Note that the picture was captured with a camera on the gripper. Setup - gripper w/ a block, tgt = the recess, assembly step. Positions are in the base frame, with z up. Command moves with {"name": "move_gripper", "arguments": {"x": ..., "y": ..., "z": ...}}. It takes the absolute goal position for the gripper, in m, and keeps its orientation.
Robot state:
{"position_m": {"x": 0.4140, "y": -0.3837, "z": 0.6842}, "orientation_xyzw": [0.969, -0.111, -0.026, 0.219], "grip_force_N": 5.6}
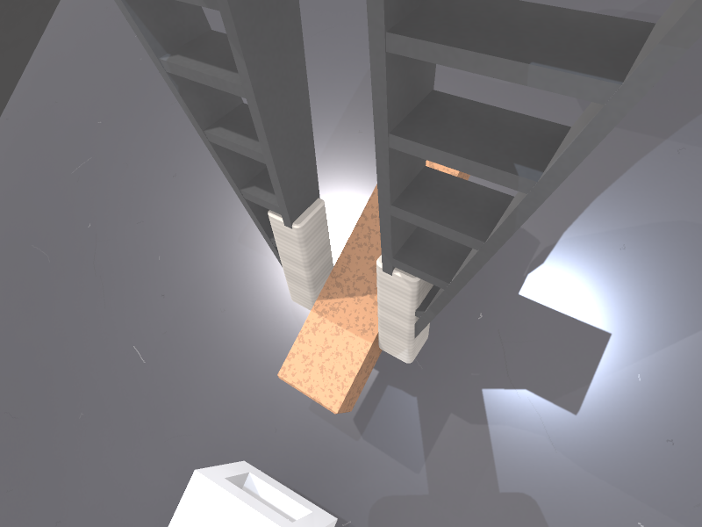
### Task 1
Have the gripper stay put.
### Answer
{"name": "move_gripper", "arguments": {"x": 0.4140, "y": -0.3837, "z": 0.6842}}

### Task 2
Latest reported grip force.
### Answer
5.6 N
